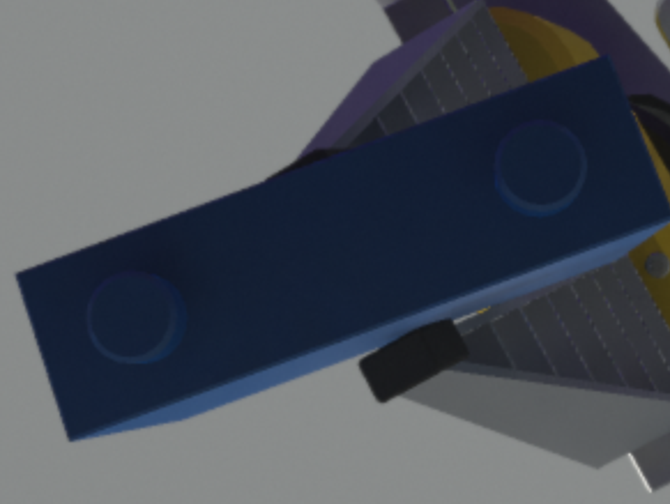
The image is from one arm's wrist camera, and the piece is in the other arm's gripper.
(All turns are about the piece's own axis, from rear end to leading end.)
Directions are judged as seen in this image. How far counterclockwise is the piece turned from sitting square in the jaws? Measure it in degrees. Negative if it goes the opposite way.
-8
